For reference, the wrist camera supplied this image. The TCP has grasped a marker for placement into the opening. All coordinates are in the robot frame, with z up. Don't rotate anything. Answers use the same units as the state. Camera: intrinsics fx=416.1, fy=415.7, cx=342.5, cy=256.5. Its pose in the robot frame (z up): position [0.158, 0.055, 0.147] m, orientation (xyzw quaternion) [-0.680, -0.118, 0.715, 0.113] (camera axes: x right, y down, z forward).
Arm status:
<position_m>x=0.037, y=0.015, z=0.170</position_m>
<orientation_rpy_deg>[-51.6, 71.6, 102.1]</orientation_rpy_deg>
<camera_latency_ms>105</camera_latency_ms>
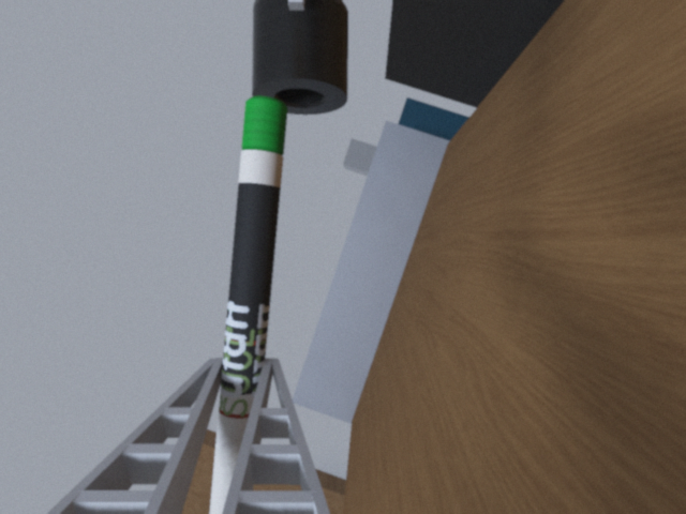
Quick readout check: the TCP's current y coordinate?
0.015 m
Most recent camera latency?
105 ms
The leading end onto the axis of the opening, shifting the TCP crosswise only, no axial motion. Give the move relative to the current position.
x=-0.014, y=0.002, z=-0.007
